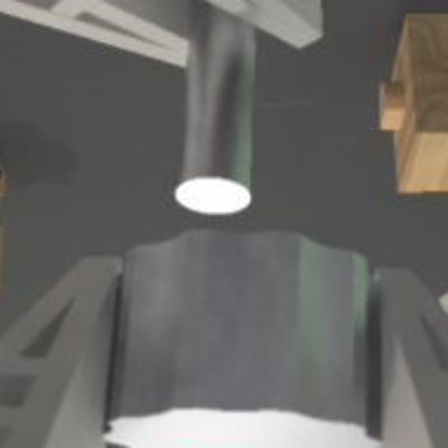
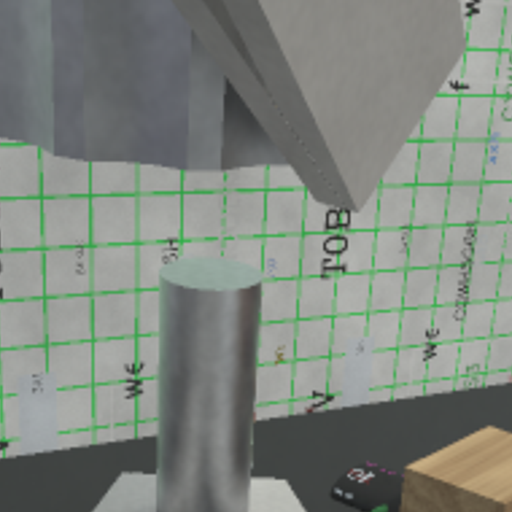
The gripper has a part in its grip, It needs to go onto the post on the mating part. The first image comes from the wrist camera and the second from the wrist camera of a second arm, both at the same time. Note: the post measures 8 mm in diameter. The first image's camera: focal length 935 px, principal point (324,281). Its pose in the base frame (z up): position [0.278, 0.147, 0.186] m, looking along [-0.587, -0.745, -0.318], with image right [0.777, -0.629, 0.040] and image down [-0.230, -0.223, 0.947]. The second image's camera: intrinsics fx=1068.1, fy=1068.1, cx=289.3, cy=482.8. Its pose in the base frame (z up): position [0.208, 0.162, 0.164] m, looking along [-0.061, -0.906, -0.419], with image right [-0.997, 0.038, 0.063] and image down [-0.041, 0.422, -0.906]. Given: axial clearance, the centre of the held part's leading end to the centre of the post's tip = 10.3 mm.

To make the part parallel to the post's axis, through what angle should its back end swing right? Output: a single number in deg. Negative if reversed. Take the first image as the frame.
1

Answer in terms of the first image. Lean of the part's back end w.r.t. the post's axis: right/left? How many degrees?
1 deg left
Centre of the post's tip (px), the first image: (213,196)
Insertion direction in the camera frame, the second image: [-0.07, 0.87, 0.48]

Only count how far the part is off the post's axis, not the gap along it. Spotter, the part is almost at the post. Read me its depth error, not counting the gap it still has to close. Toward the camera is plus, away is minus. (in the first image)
+1 mm
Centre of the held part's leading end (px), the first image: (250,281)
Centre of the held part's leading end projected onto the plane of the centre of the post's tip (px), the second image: (164,260)
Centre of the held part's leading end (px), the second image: (166,126)
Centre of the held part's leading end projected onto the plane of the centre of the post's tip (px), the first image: (253,195)
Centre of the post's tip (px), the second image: (211,273)
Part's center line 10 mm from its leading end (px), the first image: (245,372)

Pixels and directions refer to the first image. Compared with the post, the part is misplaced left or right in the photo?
Right

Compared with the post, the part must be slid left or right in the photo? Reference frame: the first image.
Left

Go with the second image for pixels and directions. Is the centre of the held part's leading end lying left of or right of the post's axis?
Left

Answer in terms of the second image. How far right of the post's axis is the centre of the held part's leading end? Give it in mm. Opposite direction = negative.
-4
